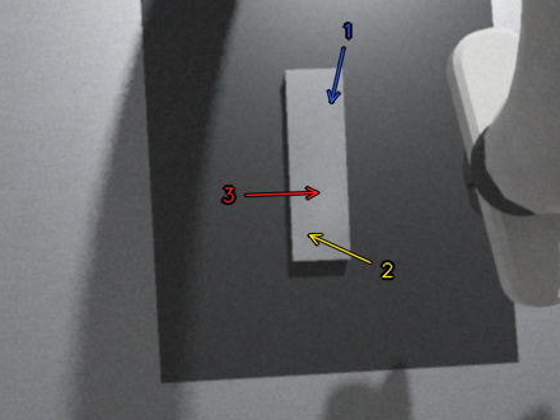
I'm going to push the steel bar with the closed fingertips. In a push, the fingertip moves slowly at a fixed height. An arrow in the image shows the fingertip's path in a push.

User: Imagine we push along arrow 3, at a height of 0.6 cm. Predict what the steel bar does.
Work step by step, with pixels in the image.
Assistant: The push goes from (245, 195) to (317, 192).
In the image, it goes mostly right.
The center of mass is at (316, 165).
The push's line passes below the center of mass.
Pushing right, below the center of mass, turns it counterclockwise.
Answer: It slides, and turns counterclockwise by about 20° (seen from above).
